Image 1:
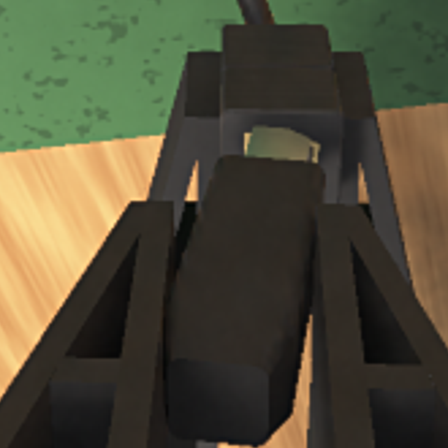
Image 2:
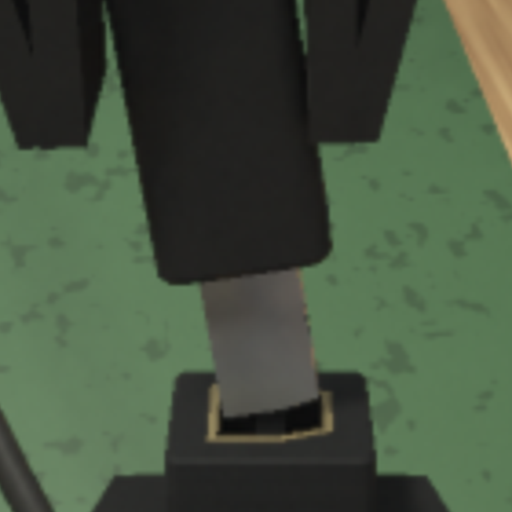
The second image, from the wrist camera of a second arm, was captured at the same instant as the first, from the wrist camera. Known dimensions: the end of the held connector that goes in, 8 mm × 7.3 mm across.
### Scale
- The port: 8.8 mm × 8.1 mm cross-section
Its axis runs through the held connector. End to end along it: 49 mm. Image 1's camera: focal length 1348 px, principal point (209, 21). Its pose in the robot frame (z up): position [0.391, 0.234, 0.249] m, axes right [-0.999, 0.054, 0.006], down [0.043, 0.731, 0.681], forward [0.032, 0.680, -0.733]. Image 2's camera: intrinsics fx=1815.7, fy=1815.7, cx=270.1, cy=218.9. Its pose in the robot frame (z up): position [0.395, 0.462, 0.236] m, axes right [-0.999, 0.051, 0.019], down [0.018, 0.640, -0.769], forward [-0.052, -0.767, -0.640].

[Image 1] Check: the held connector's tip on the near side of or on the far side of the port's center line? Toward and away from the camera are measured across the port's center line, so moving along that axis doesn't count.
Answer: near side

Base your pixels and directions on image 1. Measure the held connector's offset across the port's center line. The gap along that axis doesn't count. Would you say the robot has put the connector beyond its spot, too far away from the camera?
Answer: No

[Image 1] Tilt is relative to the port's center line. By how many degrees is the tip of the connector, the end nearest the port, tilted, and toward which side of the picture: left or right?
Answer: 9° to the right

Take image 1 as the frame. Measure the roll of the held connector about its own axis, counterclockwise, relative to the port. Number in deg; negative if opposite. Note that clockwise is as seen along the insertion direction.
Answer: 0

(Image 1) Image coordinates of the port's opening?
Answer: (280, 168)

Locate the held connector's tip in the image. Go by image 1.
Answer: (282, 155)

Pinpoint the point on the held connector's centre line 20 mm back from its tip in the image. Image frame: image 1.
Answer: (260, 238)

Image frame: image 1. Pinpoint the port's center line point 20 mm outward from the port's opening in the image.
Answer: (287, 252)

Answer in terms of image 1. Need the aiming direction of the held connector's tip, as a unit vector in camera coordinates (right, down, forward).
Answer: [0.17, -0.37, 0.91]

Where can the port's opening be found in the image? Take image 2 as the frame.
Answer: (270, 411)

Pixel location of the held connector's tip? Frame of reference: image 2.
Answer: (271, 391)

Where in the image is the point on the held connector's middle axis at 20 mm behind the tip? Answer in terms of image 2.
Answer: (229, 148)

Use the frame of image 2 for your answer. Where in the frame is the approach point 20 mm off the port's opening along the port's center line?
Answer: (270, 162)

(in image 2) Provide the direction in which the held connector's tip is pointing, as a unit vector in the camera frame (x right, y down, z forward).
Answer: [0.16, 0.93, 0.33]

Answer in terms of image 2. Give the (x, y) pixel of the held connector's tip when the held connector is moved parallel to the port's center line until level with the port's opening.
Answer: (271, 399)

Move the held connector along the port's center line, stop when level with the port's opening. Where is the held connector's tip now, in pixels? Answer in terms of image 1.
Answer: (281, 153)
